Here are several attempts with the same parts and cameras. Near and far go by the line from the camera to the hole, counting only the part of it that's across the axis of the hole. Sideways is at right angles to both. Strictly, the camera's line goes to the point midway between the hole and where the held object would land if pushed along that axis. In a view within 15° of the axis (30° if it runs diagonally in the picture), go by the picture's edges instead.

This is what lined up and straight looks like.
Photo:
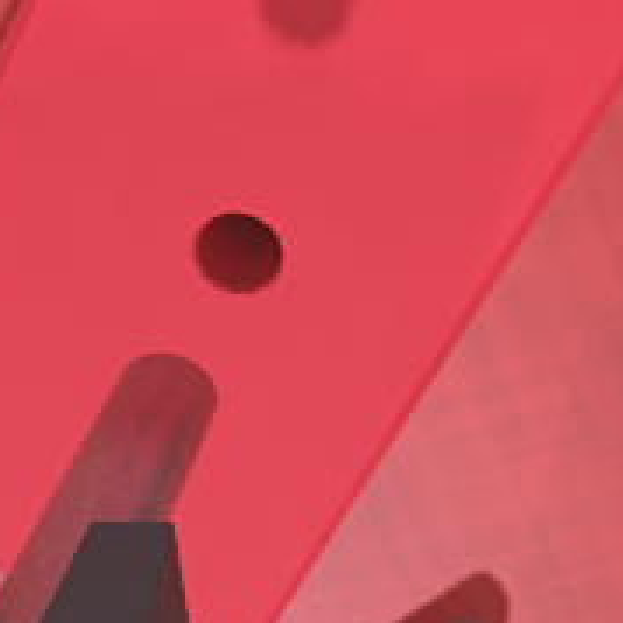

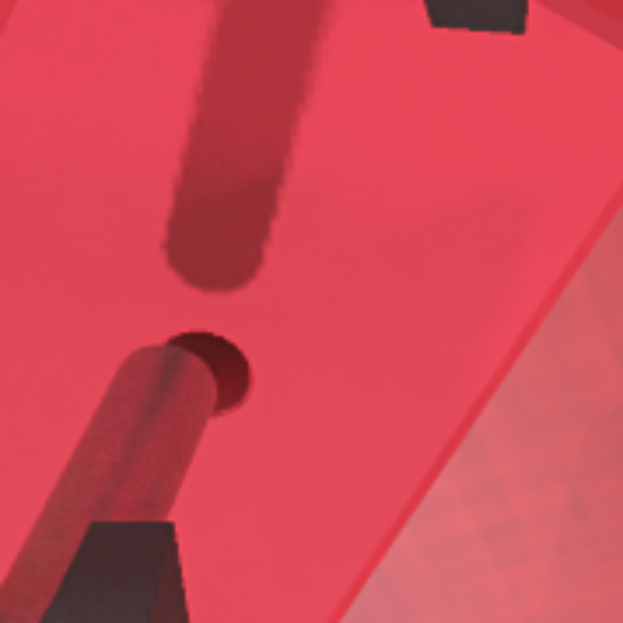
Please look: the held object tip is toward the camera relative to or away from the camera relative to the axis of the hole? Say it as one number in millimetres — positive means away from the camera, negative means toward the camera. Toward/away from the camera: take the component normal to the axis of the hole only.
-4
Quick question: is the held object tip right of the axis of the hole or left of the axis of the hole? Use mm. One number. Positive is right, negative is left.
-2
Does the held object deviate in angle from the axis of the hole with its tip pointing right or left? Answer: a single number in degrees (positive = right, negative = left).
0
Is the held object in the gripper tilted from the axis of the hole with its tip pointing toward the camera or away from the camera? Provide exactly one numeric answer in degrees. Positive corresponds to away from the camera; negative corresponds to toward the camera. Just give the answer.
0
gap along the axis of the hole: 9 mm

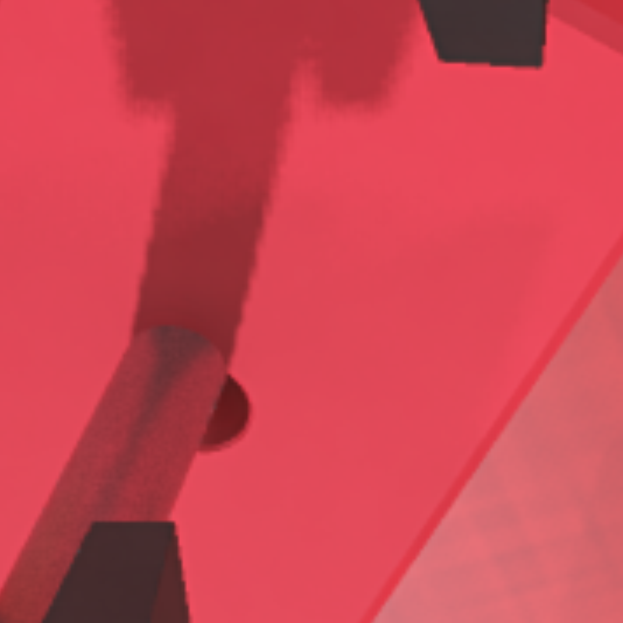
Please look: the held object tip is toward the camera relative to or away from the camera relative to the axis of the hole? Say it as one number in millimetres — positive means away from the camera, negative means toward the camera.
-4
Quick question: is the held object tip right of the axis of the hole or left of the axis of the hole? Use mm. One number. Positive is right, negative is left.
-3
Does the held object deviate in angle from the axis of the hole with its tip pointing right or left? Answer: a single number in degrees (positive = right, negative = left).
0
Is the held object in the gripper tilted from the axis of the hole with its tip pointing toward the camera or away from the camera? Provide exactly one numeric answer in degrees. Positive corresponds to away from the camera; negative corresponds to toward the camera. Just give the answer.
-3
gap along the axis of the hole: 1 mm

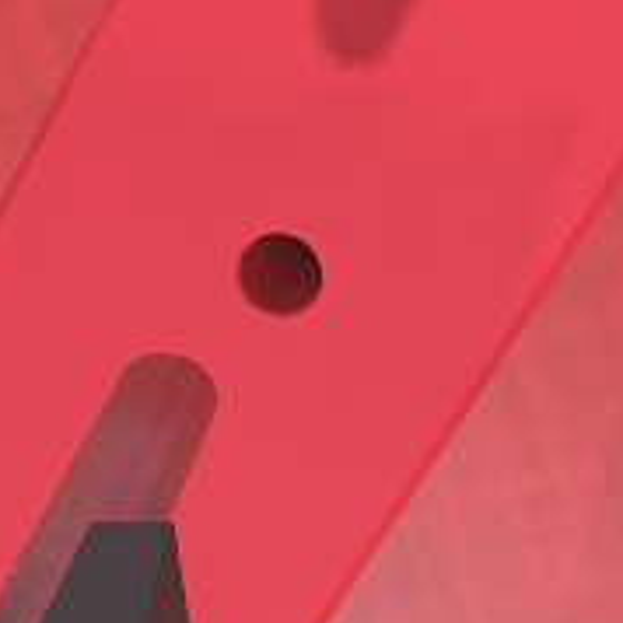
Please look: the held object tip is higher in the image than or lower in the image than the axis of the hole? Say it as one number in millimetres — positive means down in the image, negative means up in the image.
+1
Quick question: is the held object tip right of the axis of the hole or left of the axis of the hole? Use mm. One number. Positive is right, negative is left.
-1
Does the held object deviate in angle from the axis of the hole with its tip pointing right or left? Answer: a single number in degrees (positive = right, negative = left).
-5
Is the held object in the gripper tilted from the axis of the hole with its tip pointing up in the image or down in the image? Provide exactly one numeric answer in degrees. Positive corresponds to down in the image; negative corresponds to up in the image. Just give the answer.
-9
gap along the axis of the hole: 28 mm

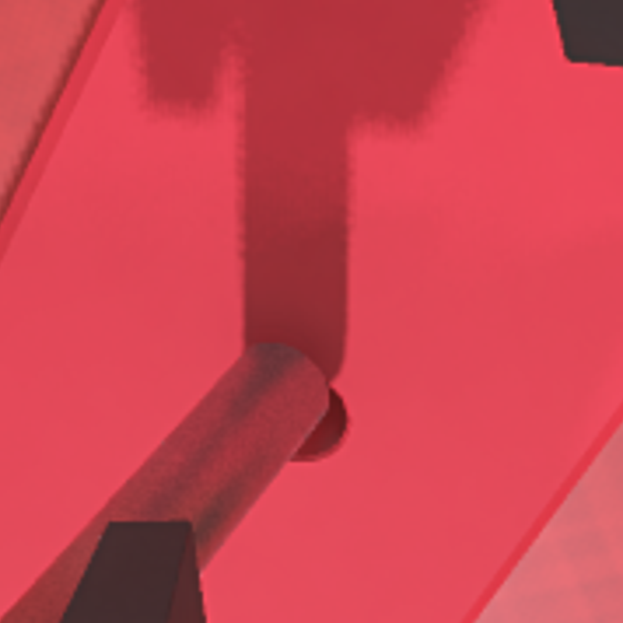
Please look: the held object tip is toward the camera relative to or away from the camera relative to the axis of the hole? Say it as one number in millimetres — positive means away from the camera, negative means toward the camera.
-4
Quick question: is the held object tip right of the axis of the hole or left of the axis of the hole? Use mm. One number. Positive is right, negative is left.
-2
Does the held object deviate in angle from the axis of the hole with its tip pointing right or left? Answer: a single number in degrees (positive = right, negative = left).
+10
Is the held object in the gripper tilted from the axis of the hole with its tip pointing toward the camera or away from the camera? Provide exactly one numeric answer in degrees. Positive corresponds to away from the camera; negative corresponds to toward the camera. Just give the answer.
-8
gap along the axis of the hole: 2 mm

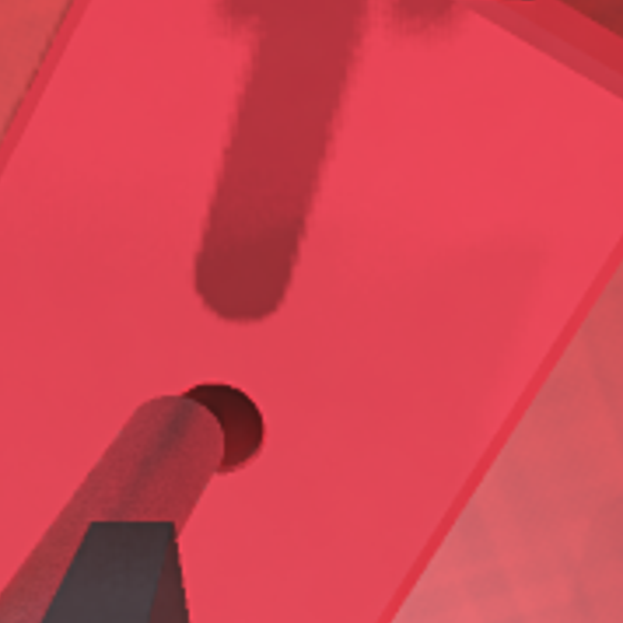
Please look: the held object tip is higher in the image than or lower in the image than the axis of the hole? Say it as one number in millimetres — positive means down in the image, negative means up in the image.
-4
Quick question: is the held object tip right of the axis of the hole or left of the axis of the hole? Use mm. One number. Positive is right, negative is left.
0
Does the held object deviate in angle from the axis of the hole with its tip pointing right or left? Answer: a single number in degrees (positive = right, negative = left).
0
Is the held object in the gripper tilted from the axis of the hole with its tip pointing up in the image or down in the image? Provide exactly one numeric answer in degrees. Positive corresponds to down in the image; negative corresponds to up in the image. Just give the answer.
0
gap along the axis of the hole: 11 mm

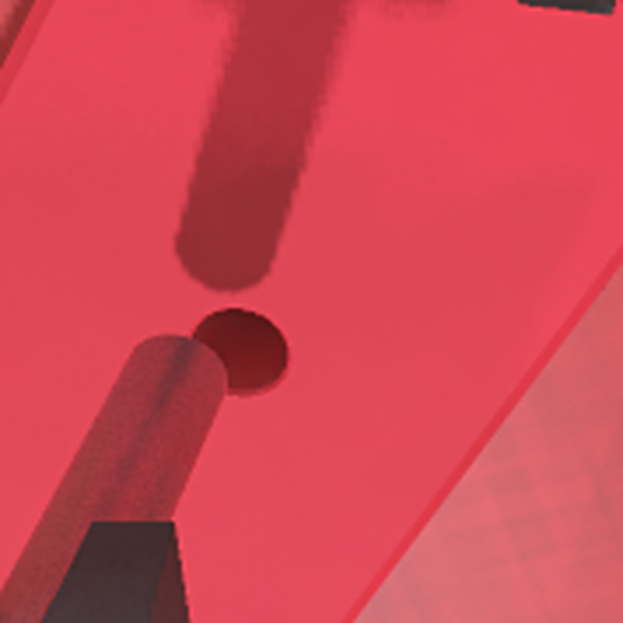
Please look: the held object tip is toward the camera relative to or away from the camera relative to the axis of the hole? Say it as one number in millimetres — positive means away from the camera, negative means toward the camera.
-1
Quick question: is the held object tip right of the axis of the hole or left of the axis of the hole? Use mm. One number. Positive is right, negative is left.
-4
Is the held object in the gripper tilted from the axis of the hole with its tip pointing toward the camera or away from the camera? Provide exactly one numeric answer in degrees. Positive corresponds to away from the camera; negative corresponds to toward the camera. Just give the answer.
-2
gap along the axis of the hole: 8 mm

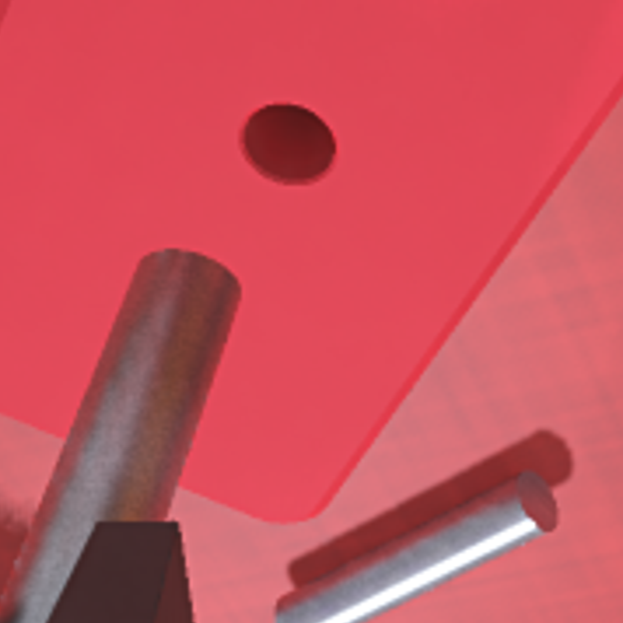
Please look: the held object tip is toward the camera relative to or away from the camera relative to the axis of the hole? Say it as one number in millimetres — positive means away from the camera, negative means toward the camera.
-1
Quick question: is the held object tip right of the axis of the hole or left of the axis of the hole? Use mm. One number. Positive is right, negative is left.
-3
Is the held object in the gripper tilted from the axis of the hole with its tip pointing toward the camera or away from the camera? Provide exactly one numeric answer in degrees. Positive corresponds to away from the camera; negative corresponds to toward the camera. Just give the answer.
-12
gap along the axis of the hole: 24 mm
